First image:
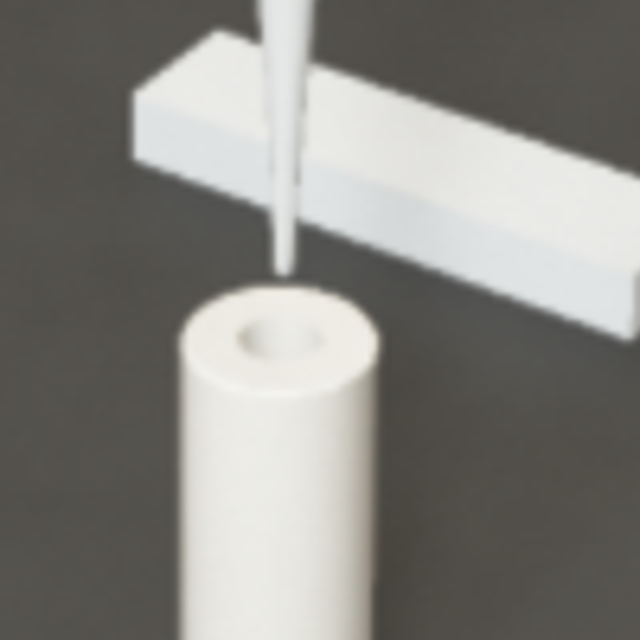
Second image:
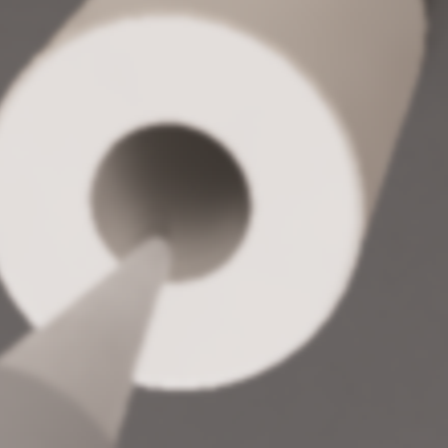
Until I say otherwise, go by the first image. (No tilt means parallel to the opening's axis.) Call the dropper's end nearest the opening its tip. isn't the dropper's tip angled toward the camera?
yes

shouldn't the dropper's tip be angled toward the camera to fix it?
no

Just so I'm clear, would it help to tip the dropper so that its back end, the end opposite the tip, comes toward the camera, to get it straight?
Yes

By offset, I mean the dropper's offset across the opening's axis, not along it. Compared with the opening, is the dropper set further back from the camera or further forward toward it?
Further forward

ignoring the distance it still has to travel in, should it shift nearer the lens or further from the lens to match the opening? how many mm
further from the lens, 0.7 mm
